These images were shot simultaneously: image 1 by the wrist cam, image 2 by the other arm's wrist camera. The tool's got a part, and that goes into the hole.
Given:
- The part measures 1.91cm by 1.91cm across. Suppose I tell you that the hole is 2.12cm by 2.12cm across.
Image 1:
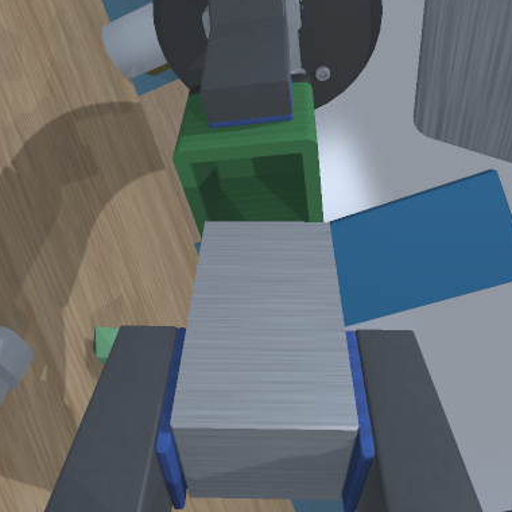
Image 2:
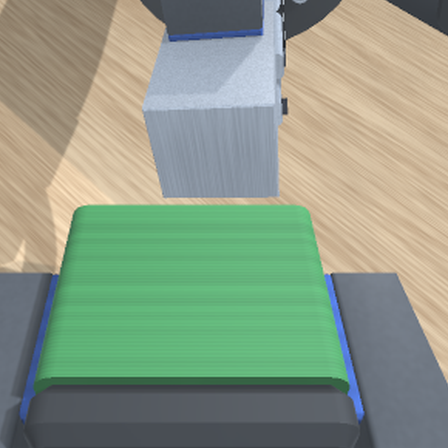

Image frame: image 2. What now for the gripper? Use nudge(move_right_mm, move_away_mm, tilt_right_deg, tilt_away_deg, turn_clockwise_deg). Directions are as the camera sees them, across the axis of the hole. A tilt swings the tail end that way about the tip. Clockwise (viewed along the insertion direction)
nudge(-3.5, 3.4, -6, 1, -8)

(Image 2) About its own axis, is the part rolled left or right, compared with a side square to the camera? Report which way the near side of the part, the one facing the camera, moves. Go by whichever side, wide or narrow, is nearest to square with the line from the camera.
Left
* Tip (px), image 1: [267, 263]
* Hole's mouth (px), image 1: [253, 197]
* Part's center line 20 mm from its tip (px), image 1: [265, 375]
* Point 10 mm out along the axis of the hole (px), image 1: [251, 236]
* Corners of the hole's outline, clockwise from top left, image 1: [189, 163], [301, 152], [310, 228], [213, 235]
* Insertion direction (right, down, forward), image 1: [0.02, -0.70, 0.72]
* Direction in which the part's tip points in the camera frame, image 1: [0.02, -0.61, 0.79]
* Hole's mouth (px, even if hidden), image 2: [191, 277]
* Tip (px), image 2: [213, 156]
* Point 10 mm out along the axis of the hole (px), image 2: [191, 217]
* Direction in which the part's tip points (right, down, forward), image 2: [-0.11, 0.62, -0.78]
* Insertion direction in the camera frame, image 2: [0.00, 0.61, -0.80]
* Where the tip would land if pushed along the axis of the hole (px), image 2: [219, 260]
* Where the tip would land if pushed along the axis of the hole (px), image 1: [268, 184]

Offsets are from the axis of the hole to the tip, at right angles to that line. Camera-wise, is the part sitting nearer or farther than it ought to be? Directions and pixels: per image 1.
nearer
